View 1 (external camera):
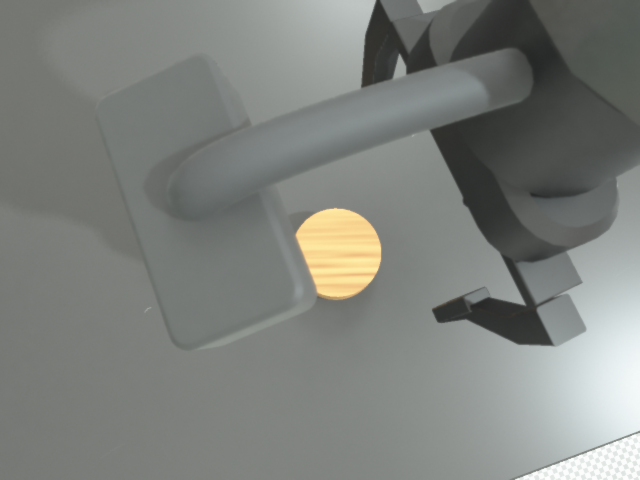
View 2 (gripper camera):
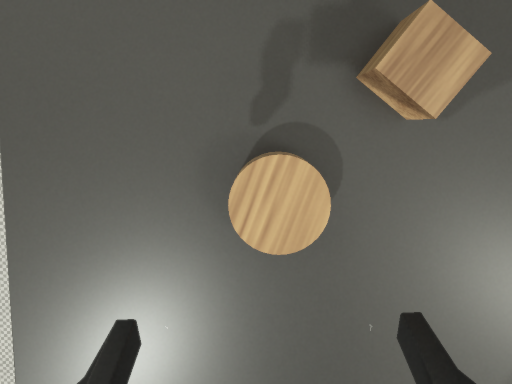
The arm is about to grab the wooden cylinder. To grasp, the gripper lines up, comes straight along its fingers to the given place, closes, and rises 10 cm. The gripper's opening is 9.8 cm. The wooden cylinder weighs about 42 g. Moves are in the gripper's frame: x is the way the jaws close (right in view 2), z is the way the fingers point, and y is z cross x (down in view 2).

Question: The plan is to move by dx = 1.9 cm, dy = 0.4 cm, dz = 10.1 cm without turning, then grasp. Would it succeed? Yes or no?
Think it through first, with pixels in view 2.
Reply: Open fingertips: (216, 213) and (374, 209)
Their height above the table: 1.3 cm
Way in: clear.
The fingers overlap it by 1.4 cm from their tips.
Width at the pads: 5.9 cm
Once gripped, the pads press on it about 5° from head-on.
Weight: about 42 g
Center of mass: (278, 201)
The pads can hold that.
Answer: Yes

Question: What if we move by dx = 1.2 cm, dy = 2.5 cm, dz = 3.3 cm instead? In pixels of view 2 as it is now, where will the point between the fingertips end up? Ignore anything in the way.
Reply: (292, 316)

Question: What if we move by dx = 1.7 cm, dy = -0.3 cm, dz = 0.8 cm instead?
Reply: (309, 308)
